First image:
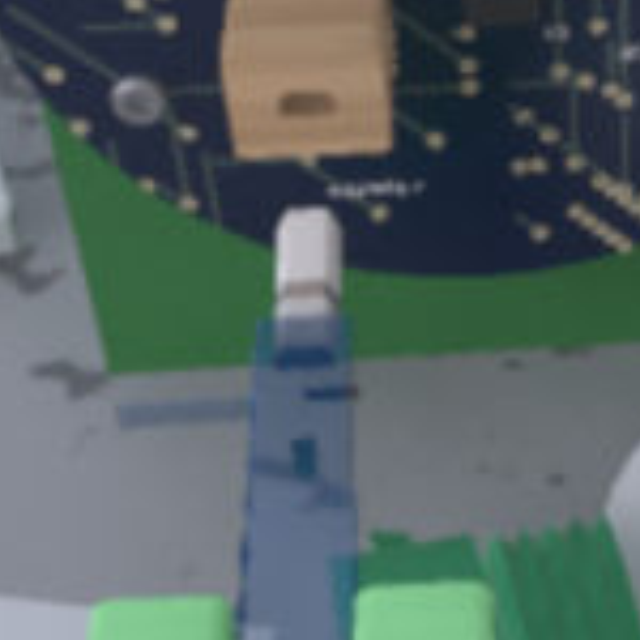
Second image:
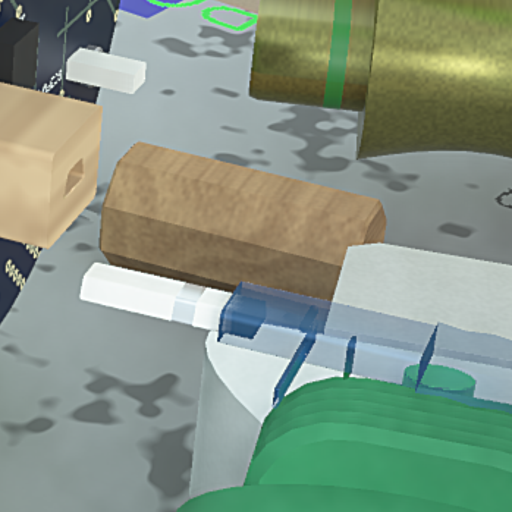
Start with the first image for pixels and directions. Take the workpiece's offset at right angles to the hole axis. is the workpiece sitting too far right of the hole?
yes
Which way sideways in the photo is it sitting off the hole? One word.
right
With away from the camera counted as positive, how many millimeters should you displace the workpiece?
-10.1 mm
